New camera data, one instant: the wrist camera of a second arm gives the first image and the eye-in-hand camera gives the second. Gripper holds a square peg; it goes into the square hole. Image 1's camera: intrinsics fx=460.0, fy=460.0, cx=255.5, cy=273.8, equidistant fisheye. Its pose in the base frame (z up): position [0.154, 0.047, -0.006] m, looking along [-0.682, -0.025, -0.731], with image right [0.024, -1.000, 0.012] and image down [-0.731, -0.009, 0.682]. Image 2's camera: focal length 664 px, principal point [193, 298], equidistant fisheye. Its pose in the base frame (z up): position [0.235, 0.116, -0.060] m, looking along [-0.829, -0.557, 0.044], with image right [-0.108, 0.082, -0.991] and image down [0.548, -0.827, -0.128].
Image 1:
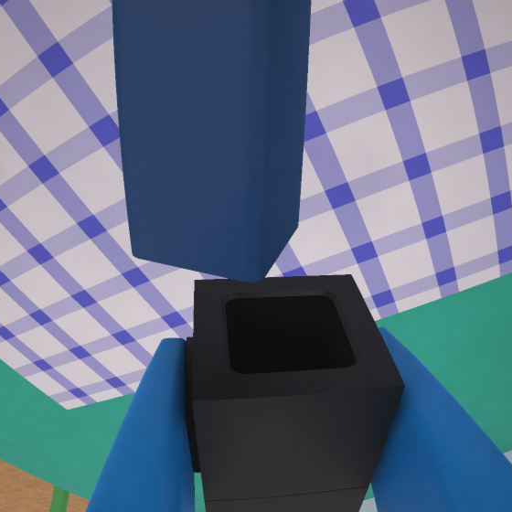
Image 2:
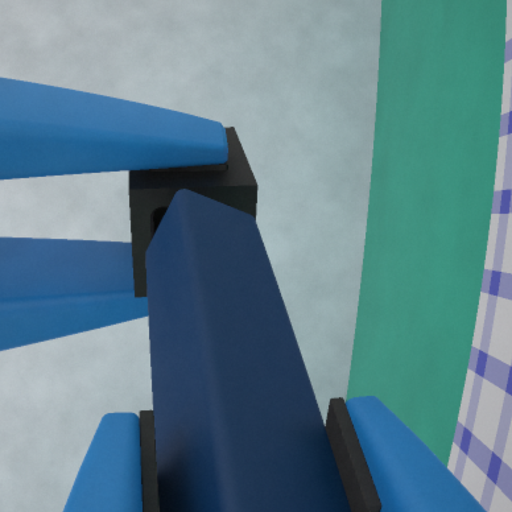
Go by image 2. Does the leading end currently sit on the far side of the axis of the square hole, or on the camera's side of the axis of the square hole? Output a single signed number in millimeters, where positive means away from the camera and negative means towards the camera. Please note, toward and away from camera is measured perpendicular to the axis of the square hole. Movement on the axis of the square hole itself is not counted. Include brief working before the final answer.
Image 2: leading end at [200, 238], square hole at [193, 243]
Image 1: leading end at [219, 237], square hole at [286, 326]
Let g be the gap along the axis, d the offset away from image 2's camera, and s the offset to the right in image 2
s ≈ 1.6 mm
In image 2 it looks -0.7 mm out along the axis: 0.5 g + 0.87 d - 0.01 s = -0.7
In image 1 it looks 11.2 mm out along the axis: 0.78 g + 0.22 d + 0.58 s = 11.2
Solving: g = 16.0 mm, d = -10.0 mm
Answer: -10.0

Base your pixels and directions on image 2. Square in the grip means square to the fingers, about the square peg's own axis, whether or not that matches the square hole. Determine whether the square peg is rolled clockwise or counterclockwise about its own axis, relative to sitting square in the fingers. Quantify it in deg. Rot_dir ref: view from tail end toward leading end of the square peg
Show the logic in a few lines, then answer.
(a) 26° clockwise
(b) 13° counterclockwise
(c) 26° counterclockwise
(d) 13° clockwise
Across its leading end, its midline runs from [160, 223] to [238, 253]
Square in the fingers, that would run from [156, 240] to [243, 236]
So it's rolled about 26° clockwise
Answer: a

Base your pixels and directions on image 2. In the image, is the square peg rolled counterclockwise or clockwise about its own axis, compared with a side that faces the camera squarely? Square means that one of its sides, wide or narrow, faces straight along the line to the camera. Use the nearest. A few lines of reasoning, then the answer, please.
Across its leading end, its midline runs from [160, 223] to [238, 253]
Square to the camera, that would run from [157, 246] to [243, 230]
So it's rolled about 35° clockwise
Answer: Clockwise

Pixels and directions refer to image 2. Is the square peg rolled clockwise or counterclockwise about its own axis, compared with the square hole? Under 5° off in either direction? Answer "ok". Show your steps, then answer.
Across its leading end, its midline runs from [160, 223] to [238, 253]
Matched to the square hole, that would run from [156, 240] to [243, 236]
So it's rolled about 26° clockwise
Answer: Clockwise

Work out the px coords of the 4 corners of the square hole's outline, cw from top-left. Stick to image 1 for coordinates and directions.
[224, 295], [330, 291], [359, 362], [230, 371]

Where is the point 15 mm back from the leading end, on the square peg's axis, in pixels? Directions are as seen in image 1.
[217, 127]

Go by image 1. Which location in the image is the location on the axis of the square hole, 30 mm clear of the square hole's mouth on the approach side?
[299, 134]

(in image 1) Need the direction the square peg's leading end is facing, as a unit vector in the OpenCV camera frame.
[-0.02, 0.85, 0.53]

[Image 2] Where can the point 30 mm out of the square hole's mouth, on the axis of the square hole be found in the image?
[206, 319]

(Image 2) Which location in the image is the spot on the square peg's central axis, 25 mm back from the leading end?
[213, 308]

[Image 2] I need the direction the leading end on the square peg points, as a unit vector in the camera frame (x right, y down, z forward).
[-0.08, -0.56, 0.82]

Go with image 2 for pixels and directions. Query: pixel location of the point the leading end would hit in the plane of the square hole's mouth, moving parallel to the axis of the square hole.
[193, 204]

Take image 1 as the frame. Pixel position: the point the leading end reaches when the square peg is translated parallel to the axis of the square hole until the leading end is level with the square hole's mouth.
[221, 329]

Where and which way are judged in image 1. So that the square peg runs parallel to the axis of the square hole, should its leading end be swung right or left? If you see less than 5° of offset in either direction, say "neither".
neither
